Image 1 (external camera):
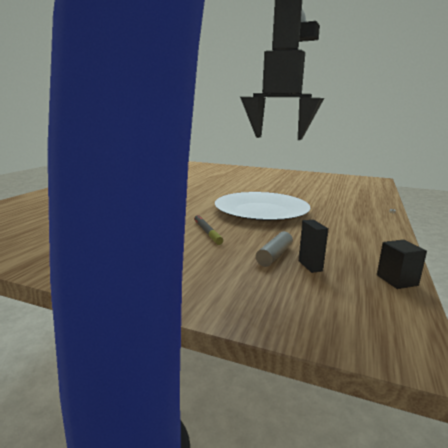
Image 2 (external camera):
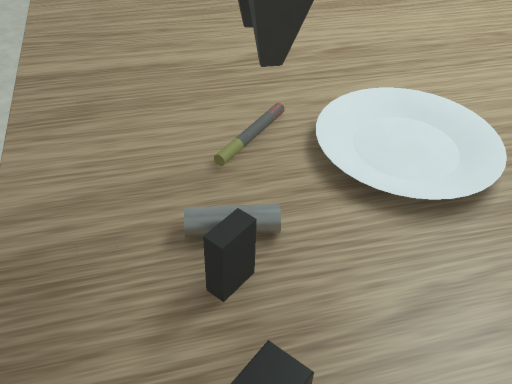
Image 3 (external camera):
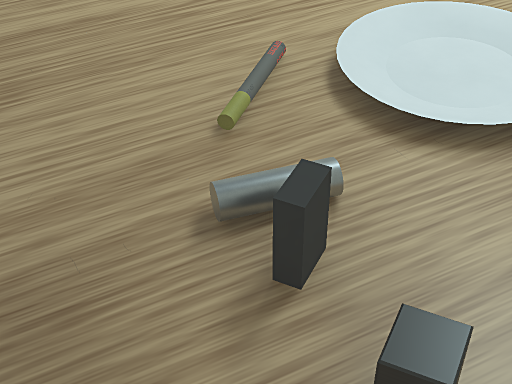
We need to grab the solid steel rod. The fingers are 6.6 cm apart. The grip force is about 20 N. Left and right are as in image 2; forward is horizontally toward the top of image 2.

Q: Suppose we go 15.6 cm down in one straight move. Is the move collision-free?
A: Yes.
